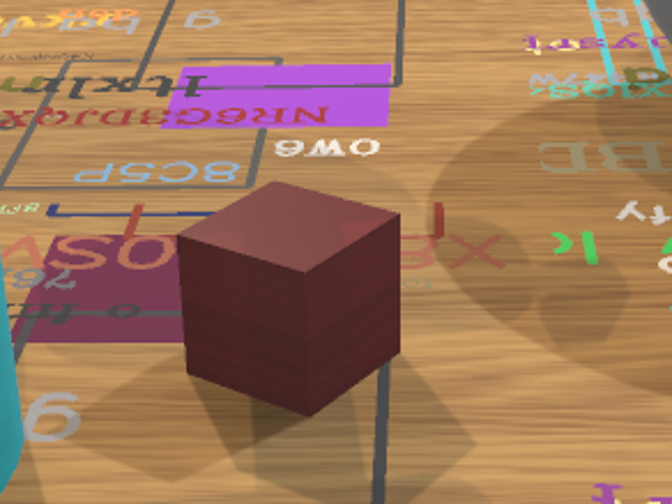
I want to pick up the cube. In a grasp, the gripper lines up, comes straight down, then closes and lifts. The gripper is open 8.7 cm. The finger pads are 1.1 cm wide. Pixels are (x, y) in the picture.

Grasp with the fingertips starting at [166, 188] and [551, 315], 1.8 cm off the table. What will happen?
It's held firmly, and lifts cleanly.
